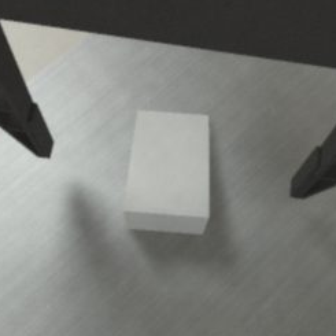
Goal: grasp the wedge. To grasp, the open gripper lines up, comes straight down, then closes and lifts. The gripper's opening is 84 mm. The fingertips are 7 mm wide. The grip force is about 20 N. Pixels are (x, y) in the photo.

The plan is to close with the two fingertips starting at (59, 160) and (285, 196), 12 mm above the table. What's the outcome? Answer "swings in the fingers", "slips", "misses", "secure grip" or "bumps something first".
secure grip
